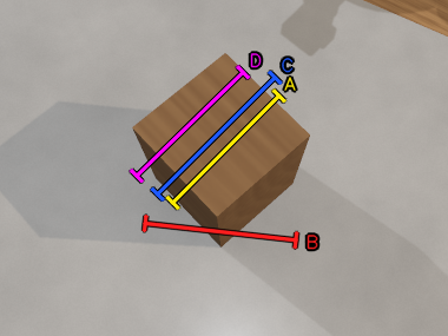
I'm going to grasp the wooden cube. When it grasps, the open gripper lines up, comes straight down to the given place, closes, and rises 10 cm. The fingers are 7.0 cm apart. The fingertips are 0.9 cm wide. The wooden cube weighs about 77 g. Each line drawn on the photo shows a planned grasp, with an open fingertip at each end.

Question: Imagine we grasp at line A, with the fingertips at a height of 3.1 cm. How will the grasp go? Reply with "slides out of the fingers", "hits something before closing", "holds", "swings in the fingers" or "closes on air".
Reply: holds
